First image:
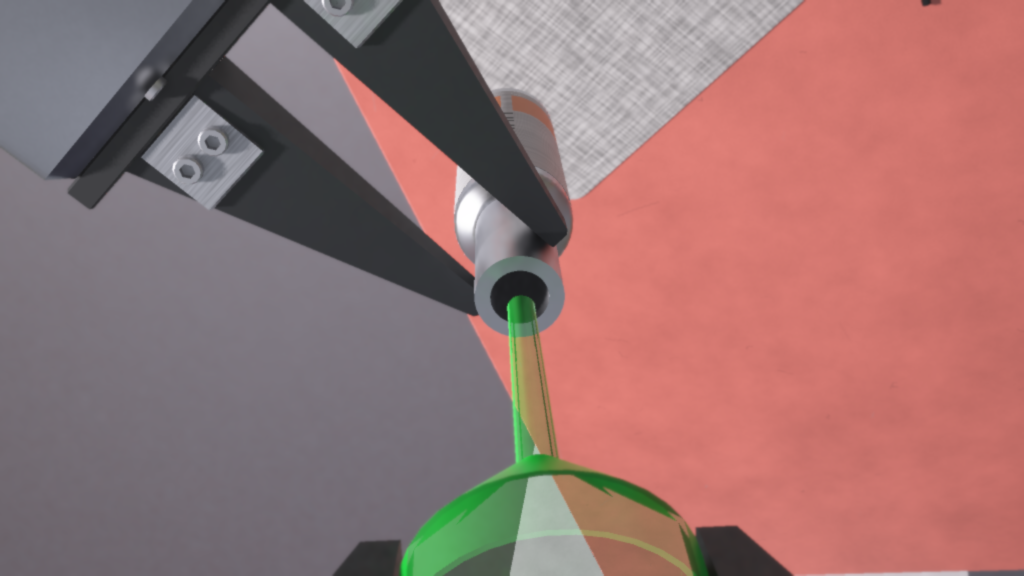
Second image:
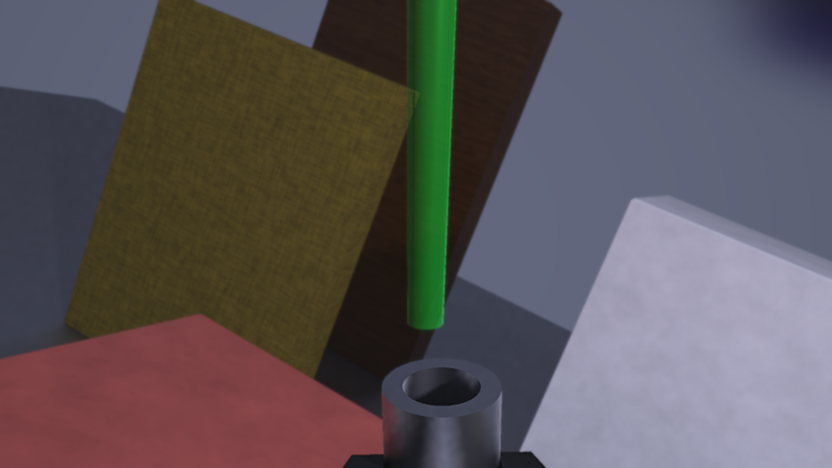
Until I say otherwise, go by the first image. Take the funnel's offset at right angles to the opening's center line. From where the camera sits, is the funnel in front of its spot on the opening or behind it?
in front

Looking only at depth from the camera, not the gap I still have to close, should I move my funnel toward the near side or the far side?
Toward the far side.

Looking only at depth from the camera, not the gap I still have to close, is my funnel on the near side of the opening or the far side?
It's on the near side.

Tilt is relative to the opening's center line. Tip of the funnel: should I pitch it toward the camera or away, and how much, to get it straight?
Away, 3°
